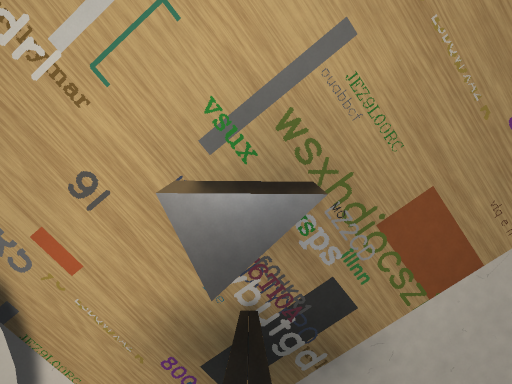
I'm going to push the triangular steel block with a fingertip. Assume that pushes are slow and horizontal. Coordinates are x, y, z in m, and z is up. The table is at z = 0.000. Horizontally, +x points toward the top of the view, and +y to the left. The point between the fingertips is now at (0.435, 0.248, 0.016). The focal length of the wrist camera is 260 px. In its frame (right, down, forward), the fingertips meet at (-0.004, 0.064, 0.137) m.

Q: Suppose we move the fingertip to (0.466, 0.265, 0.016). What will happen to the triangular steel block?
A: It slides, and turns clockwise by about 20° (seen from above).

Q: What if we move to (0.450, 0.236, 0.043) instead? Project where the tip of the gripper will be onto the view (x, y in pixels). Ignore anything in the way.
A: (277, 329)

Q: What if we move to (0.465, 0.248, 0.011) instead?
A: (248, 257)

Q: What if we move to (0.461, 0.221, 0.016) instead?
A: (301, 268)
